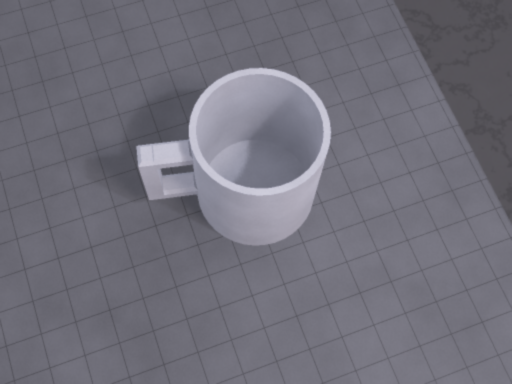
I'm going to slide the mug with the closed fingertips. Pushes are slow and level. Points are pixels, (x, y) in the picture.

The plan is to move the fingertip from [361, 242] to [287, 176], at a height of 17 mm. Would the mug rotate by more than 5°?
Yes
